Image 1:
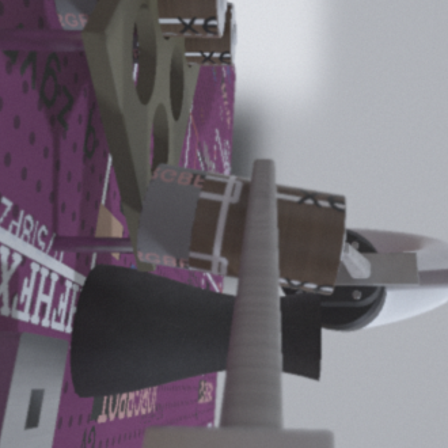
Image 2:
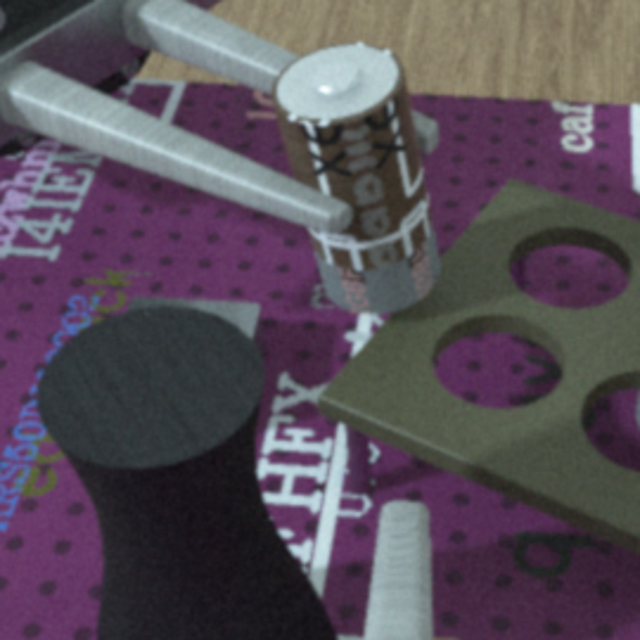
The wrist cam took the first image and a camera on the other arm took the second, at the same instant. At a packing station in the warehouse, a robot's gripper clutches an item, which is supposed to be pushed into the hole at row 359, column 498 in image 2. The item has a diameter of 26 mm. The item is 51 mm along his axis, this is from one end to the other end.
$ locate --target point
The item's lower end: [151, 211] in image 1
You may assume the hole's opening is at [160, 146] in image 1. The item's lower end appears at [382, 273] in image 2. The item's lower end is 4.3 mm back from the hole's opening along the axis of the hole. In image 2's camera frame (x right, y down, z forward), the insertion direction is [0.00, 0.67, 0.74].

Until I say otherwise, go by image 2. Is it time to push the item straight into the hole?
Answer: No. Swing the item's rear end 8.2° to the right and 2.2° further from the camera, pivoting on its tip. Move the item 25.3 mm to the right and 22.2 mm nearer to the camera. Then slide it straight in.
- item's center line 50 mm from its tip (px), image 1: [337, 244]
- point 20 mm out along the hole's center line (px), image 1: [223, 148]
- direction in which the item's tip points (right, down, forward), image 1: [-0.99, -0.17, 0.02]
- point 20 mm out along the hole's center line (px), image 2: [502, 288]
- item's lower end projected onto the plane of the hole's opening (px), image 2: [382, 288]
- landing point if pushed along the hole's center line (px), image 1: [135, 211]
